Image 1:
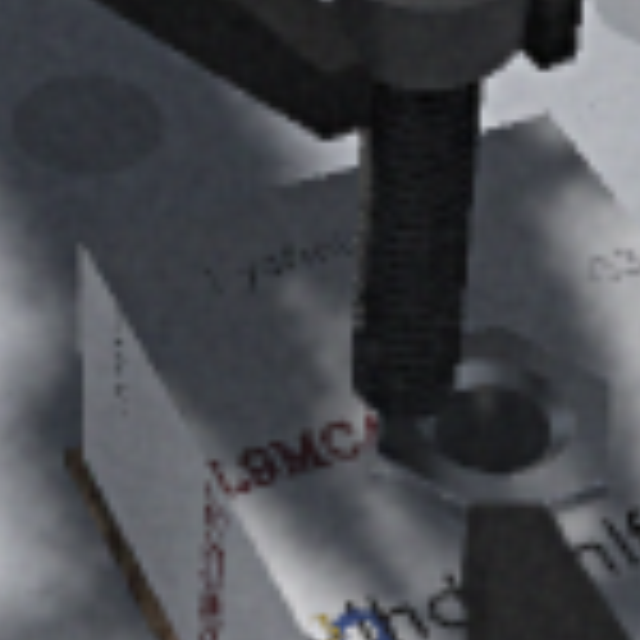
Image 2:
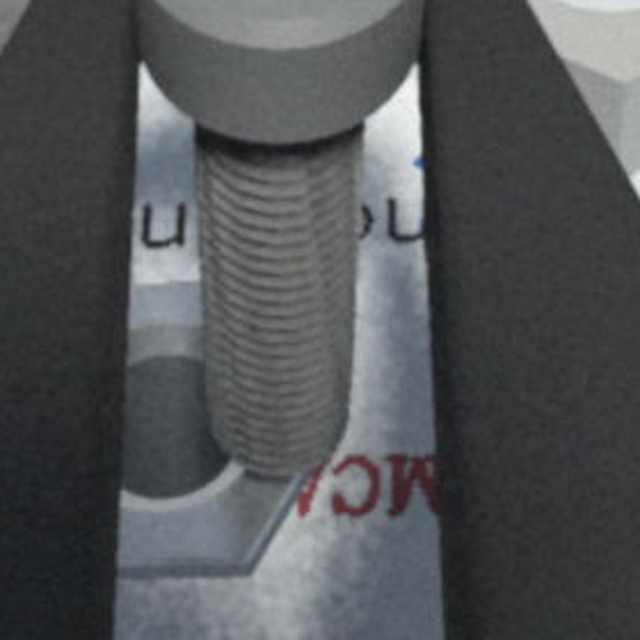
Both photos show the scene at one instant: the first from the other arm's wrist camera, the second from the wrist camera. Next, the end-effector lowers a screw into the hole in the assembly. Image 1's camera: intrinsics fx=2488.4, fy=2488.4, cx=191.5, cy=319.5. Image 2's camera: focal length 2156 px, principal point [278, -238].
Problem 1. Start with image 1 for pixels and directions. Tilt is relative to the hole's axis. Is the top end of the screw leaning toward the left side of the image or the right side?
Left side
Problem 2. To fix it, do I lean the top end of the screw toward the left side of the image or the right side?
Right side
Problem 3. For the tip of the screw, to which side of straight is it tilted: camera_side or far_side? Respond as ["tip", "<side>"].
["tip", "far_side"]
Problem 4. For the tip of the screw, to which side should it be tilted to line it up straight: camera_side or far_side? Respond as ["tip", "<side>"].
["tip", "camera_side"]
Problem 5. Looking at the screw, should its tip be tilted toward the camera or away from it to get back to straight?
toward
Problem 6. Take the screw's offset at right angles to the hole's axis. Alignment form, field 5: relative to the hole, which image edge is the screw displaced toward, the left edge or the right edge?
Left edge
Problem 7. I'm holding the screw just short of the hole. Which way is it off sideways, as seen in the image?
Left.
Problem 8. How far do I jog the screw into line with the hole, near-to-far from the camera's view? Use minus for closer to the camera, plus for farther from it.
+3.0 mm
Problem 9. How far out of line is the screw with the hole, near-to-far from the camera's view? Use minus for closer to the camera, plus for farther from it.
-3.0 mm
